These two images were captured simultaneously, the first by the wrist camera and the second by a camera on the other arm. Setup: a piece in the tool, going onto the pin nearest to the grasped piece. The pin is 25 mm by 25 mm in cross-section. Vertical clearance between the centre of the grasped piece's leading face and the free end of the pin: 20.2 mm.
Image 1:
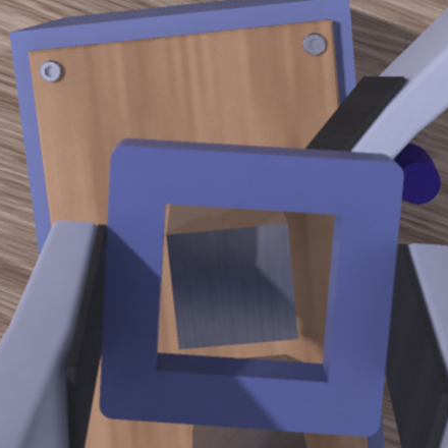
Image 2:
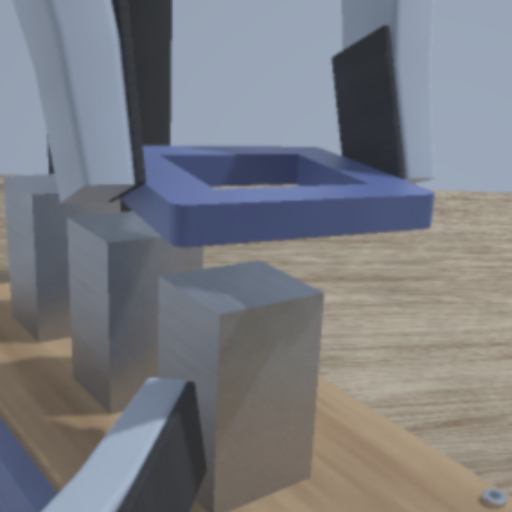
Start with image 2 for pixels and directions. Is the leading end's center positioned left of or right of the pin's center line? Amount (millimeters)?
right, 3 mm
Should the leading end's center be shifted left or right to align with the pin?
left
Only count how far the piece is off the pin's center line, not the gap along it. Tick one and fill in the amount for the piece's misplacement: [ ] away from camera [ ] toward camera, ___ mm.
Toward camera, 9 mm
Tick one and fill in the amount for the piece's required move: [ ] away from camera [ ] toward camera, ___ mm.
Away from camera, 9 mm
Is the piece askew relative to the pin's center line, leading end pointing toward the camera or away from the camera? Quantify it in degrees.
0 degrees
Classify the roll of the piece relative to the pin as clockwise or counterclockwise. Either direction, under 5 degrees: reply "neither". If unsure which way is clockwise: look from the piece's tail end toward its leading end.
clockwise
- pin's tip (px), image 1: [232, 287]
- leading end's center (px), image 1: [245, 279]
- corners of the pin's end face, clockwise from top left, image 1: [166, 234], [287, 223], [298, 339], [178, 349]
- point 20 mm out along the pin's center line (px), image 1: [236, 330]
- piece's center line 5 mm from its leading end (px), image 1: [246, 290]
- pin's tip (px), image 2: [241, 284]
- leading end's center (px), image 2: [260, 203]
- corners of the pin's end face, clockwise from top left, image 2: [158, 275], [259, 260], [324, 292], [219, 314]
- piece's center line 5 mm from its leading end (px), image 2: [261, 178]
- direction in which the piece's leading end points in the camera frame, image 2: [-0.11, 0.95, 0.29]
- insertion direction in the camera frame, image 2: [-0.11, 0.95, 0.29]
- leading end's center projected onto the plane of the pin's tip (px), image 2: [256, 300]
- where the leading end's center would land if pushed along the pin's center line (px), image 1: [240, 242]
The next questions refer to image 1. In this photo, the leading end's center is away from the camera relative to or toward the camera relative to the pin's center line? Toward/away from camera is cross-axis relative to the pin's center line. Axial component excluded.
toward
